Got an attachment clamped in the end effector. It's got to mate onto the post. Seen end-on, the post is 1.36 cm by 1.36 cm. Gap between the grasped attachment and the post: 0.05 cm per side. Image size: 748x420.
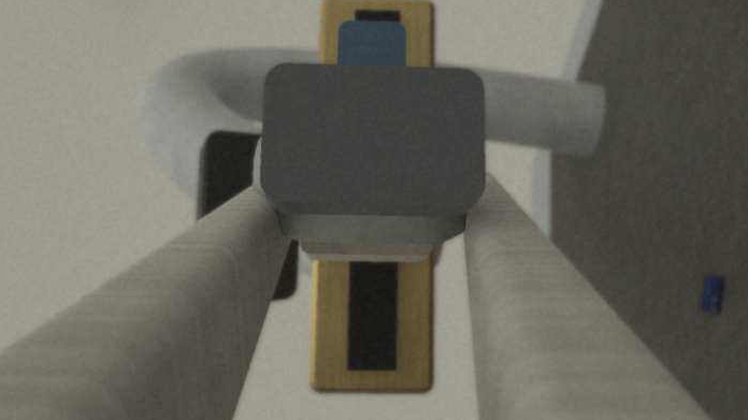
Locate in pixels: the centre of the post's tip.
(371, 53)

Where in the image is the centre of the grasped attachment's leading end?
(366, 201)

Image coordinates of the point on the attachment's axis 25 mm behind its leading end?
(369, 175)

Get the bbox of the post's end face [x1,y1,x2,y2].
[336, 20, 406, 86]

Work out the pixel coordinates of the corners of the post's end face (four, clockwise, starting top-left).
(338, 20), (406, 21), (405, 86), (336, 85)

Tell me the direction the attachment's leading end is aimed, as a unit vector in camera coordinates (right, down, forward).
[-0.07, 0.19, 0.98]

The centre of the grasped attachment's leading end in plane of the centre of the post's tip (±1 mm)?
yes

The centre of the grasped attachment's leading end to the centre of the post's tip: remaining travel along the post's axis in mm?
0.6 mm

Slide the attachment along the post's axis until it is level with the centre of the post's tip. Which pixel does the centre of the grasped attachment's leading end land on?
(366, 201)

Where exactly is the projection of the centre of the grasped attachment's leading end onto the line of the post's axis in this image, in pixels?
(371, 52)

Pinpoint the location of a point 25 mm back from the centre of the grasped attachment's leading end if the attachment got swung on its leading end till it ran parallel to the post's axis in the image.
(363, 175)

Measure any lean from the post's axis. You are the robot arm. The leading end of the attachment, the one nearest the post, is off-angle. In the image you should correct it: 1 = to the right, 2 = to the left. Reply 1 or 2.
1

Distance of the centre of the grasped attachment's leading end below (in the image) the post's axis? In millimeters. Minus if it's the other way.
29.6

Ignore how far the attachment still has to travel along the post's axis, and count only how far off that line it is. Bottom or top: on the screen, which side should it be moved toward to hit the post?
top

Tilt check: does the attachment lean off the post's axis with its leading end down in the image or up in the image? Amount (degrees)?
0°

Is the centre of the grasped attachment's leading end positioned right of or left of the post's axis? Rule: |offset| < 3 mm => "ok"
ok

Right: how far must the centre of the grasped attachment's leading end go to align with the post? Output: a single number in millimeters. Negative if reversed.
0.7

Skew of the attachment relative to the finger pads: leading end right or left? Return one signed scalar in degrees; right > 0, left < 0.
-5

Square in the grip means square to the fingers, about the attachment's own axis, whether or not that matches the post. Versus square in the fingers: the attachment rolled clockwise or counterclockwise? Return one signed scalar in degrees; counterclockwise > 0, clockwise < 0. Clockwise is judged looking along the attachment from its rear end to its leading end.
0
